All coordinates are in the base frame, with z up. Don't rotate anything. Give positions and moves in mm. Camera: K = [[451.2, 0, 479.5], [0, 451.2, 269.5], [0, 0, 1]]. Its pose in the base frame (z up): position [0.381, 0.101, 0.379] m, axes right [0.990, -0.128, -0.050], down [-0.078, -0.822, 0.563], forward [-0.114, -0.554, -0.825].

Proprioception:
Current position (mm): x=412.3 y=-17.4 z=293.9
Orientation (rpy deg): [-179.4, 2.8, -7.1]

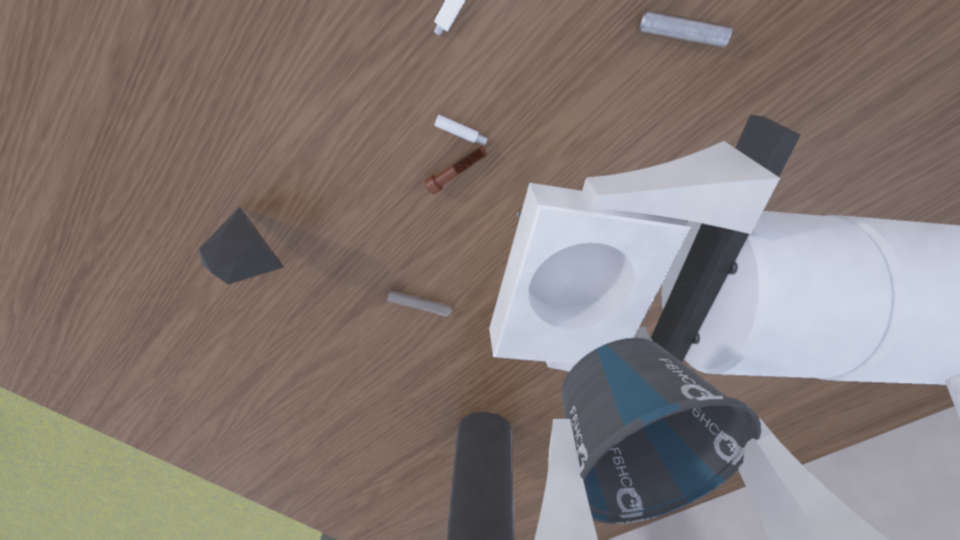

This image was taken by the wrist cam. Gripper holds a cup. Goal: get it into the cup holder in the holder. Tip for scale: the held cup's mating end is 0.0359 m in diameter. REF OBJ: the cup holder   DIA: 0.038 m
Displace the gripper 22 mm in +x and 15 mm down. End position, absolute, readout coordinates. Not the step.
x=434.3 y=-17.4 z=278.9
